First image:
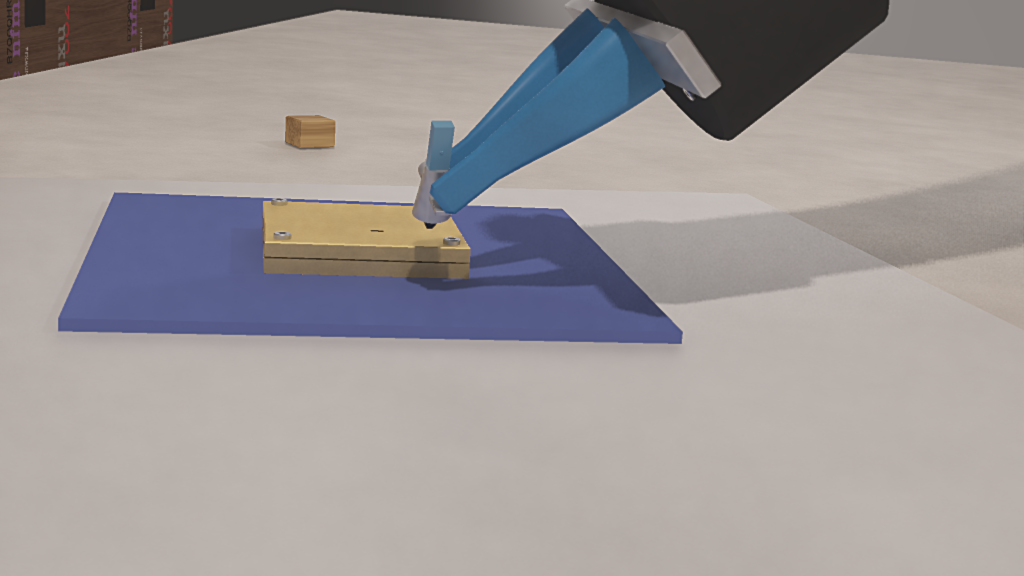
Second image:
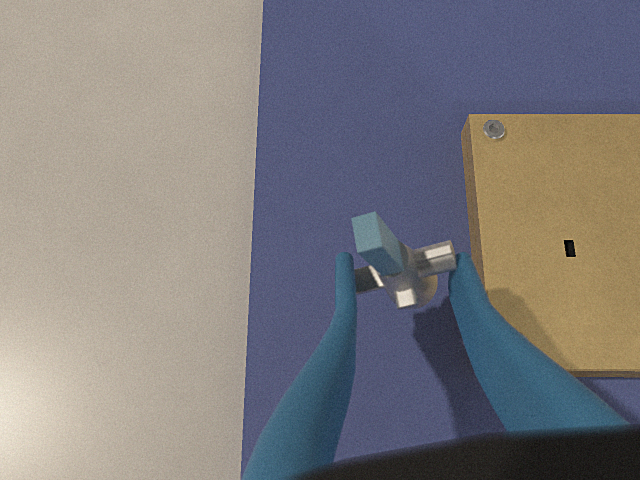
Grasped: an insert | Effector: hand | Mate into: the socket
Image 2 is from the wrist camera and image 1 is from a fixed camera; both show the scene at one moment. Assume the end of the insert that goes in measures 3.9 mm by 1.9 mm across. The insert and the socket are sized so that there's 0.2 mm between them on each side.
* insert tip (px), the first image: (429, 228)
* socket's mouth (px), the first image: (377, 230)
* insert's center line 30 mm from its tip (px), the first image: (440, 143)
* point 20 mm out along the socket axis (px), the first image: (380, 171)
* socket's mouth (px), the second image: (569, 248)
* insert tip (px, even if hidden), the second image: (416, 287)
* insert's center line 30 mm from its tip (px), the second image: (377, 244)
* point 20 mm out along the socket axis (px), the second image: (607, 215)
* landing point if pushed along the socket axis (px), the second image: (410, 299)
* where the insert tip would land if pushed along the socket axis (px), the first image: (427, 259)
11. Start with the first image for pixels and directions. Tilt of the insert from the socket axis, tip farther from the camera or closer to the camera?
farther
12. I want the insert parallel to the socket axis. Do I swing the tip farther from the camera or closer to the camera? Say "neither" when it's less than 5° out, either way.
closer
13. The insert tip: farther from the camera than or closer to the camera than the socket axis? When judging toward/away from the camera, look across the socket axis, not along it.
closer
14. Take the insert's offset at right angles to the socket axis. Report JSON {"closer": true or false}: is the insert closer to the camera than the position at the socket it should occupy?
{"closer": true}
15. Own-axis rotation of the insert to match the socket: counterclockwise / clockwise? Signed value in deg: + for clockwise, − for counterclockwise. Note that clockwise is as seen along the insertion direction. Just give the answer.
9
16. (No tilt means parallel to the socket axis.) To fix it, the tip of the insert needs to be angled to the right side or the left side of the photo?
It needs to be angled to the right side.
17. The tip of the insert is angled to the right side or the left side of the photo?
It is angled to the left side.
